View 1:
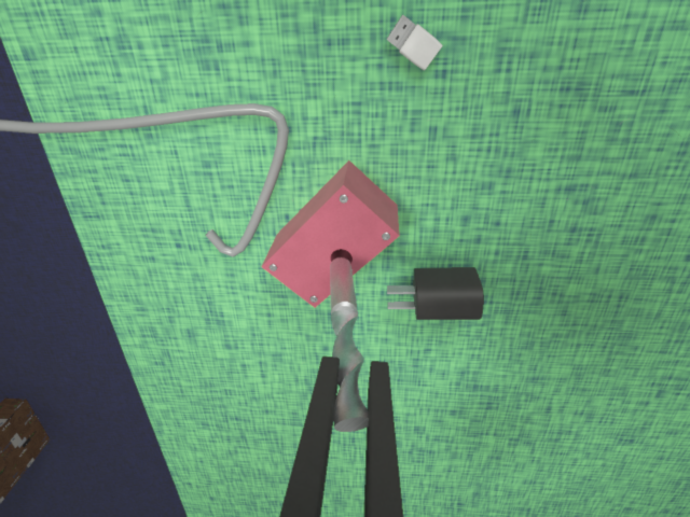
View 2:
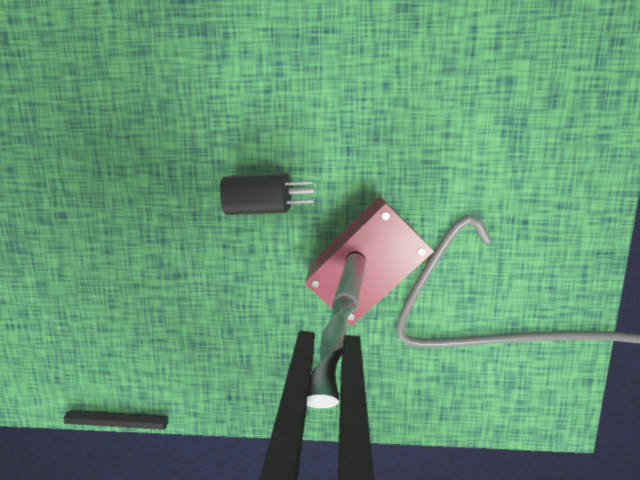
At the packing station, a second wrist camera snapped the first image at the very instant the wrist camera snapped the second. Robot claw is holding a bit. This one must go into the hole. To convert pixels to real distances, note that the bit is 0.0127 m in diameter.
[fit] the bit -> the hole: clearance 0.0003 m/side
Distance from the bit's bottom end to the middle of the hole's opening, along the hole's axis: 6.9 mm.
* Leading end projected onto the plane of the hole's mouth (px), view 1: [341, 260]
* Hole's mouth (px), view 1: [341, 258]
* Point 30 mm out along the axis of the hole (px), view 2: [357, 275]
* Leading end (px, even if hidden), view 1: [340, 266]
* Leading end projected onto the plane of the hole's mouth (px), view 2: [355, 258]
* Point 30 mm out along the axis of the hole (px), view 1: [336, 287]
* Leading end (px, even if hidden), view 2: [355, 261]
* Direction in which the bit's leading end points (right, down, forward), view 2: [0.19, -0.33, 0.92]
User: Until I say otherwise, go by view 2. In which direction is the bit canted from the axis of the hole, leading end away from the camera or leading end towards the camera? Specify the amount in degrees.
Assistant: Towards, 7°
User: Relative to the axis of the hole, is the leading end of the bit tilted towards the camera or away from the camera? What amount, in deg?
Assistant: Towards, 7°
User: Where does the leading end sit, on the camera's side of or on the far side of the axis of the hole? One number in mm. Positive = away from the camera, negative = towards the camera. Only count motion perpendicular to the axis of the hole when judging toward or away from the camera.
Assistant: -1.3
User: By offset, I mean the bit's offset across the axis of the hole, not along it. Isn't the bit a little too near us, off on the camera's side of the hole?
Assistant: Yes
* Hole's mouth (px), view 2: [355, 260]
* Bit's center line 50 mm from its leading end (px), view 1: [344, 310]
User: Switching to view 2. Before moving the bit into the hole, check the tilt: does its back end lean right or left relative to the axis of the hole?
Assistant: Left
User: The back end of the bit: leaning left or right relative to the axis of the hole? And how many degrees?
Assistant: Left, 8°
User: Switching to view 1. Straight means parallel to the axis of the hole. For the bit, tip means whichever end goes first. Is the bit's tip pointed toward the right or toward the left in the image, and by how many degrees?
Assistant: Toward the left, 6°
